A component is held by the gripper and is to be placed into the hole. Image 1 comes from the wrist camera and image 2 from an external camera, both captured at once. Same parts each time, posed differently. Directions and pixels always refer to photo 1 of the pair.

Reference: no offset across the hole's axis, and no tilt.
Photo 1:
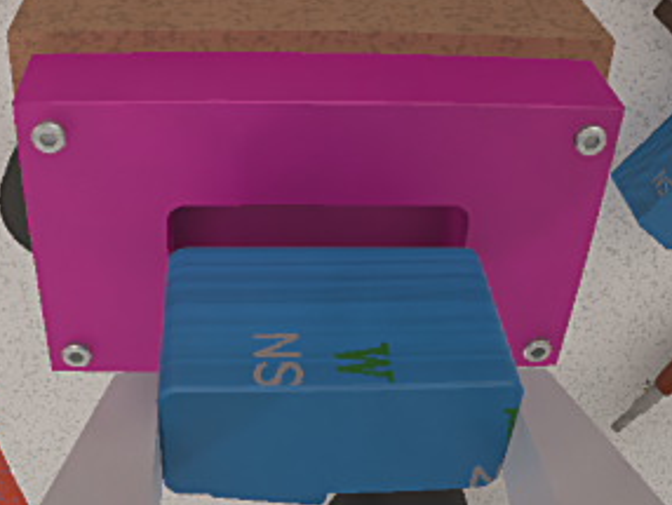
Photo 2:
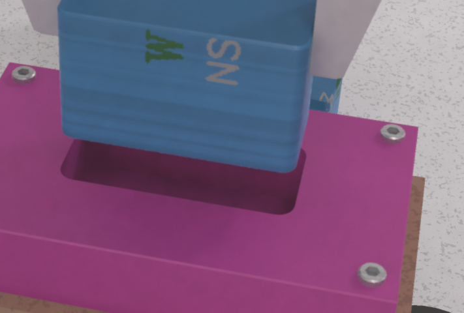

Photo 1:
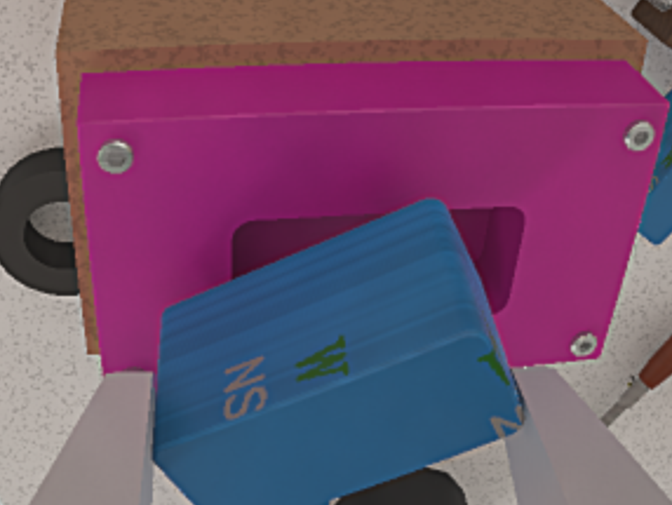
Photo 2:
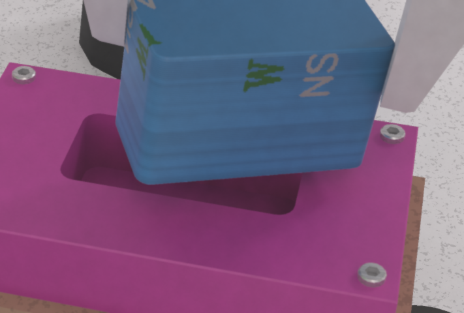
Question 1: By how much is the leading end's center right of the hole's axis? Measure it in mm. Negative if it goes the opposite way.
-10
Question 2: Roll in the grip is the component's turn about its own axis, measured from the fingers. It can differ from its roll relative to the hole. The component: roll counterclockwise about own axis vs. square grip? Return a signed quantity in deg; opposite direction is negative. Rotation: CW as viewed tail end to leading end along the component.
28
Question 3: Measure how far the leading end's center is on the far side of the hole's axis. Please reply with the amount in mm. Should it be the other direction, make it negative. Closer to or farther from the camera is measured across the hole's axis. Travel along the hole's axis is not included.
-4
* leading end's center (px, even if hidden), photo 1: (322, 301)
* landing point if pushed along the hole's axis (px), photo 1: (313, 272)
